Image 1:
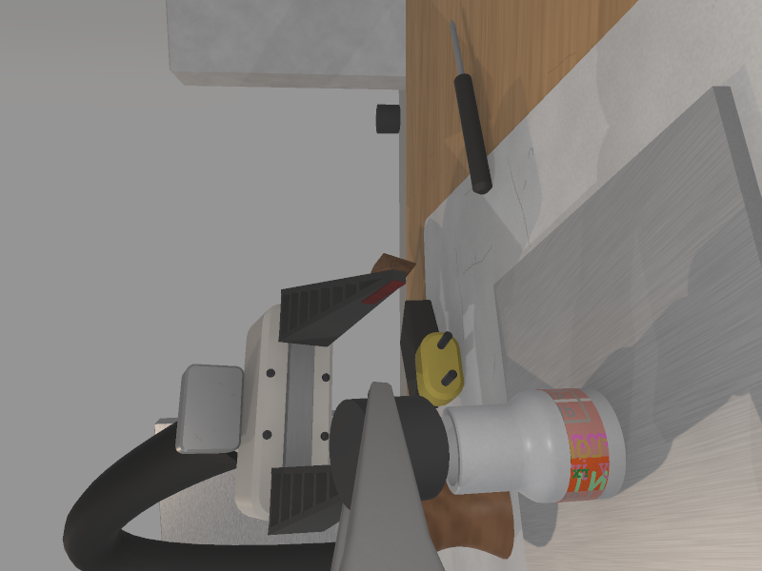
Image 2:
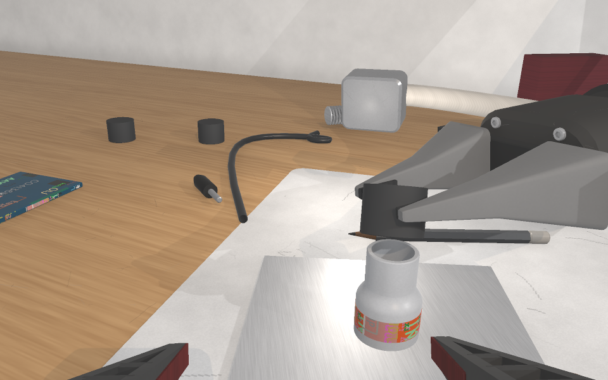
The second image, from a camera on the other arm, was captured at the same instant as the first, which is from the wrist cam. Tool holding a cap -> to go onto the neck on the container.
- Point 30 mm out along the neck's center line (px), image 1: (325, 456)
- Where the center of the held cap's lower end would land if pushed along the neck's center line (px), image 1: (448, 444)

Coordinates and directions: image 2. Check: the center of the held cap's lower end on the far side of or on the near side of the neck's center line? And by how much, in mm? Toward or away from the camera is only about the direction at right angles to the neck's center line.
Near side, 0.8 mm

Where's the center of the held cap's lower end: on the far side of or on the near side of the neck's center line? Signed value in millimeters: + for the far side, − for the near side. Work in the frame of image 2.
-0.8

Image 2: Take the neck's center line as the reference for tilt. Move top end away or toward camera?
toward

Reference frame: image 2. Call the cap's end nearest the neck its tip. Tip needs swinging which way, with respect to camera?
Away from the camera.
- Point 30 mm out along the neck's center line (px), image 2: (399, 177)
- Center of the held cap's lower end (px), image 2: (391, 235)
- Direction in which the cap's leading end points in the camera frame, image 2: [-0.08, 1.00, -0.01]
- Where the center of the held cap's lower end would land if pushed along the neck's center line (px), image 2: (390, 251)
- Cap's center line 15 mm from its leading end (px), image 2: (394, 196)
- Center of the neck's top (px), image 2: (393, 250)
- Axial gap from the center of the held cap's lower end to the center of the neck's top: 6.9 mm
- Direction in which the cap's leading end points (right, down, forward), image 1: [0.89, 0.04, 0.46]
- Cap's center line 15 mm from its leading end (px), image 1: (365, 452)
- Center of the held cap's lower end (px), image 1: (420, 446)
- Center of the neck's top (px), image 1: (449, 449)

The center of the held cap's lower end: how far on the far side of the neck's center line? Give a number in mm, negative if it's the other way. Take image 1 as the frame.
0.6
